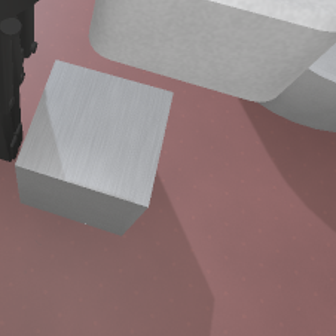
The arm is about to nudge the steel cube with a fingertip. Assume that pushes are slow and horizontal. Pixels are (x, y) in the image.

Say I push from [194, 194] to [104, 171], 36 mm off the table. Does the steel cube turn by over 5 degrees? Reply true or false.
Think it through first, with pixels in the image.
In the image, it goes mostly left.
The center of mass is at [90, 152]. Projected to the push's height, it's at [93, 142].
The push's line passes below the center of mass.
Pushing left, below the center of mass, turns it clockwise.
Answer: true
